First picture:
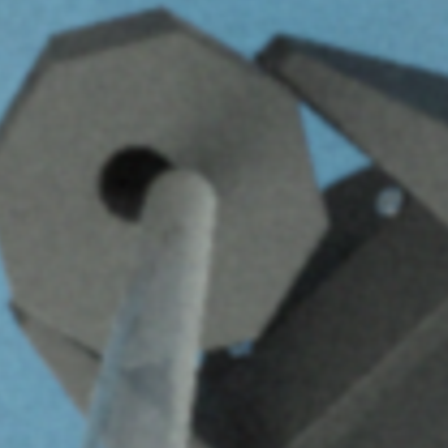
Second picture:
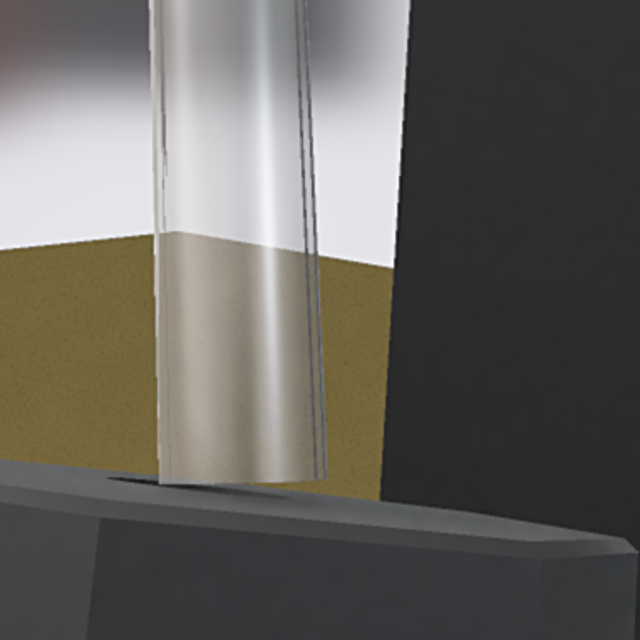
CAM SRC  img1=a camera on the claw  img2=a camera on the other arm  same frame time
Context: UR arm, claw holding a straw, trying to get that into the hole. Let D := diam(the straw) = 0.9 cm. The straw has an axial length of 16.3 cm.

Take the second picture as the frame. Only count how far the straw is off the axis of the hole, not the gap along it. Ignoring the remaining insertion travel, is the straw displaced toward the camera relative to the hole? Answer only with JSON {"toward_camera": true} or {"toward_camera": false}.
{"toward_camera": true}
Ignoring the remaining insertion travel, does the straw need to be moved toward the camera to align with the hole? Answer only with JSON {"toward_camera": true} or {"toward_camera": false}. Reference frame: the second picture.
{"toward_camera": false}
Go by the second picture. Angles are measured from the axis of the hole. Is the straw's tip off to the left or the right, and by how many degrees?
The right, 8°
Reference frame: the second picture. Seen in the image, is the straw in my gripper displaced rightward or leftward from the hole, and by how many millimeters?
Rightward, 2.4 mm
